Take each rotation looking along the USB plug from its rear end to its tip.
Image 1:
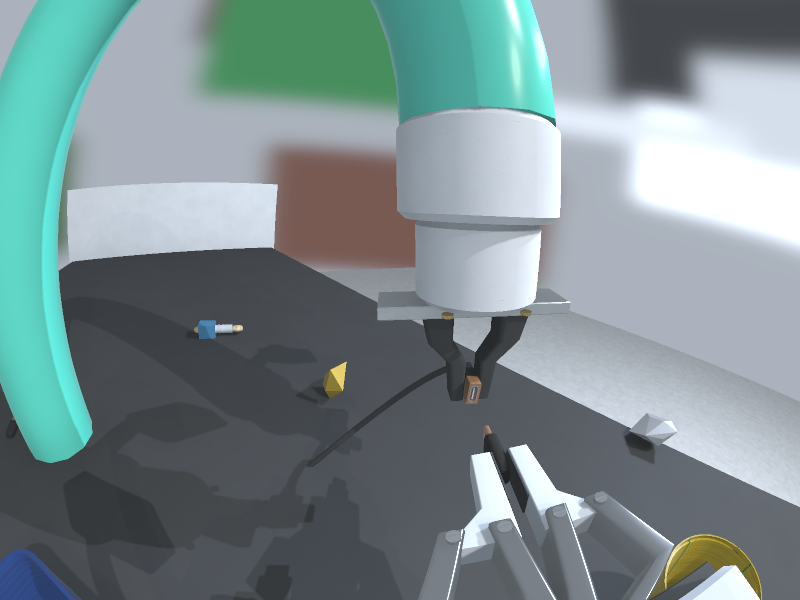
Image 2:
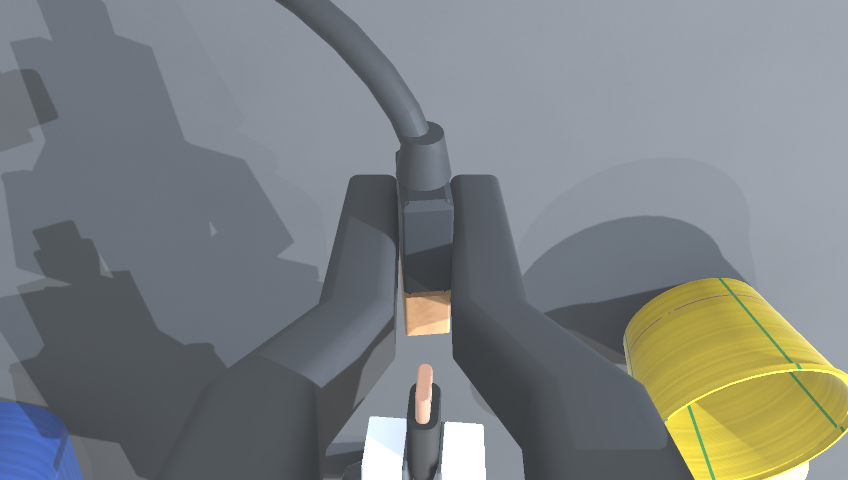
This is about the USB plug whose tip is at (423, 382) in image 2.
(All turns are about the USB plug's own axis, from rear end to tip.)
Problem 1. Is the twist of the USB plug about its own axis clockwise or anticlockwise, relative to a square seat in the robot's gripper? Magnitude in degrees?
0.0°
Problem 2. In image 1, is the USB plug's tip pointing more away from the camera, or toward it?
Away
